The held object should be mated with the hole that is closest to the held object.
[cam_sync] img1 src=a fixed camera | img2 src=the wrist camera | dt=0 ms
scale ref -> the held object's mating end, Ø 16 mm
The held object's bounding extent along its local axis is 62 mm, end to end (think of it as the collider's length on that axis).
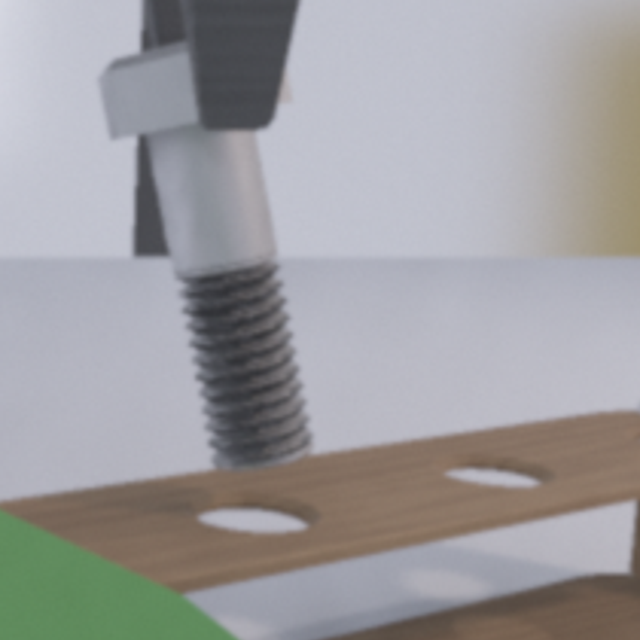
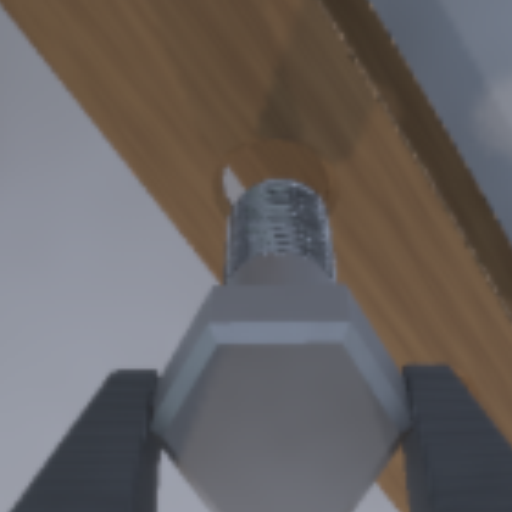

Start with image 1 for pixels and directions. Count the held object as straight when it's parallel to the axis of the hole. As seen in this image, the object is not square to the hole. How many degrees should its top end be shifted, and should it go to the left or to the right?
14 degrees, to the right

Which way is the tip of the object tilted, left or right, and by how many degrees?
Right, 14 degrees

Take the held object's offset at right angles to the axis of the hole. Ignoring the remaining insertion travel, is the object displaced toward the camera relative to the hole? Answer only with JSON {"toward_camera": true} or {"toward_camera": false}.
{"toward_camera": false}

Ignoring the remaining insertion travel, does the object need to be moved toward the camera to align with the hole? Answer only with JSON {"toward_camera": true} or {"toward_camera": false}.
{"toward_camera": true}

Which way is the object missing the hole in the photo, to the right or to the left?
It's missing it to the right.
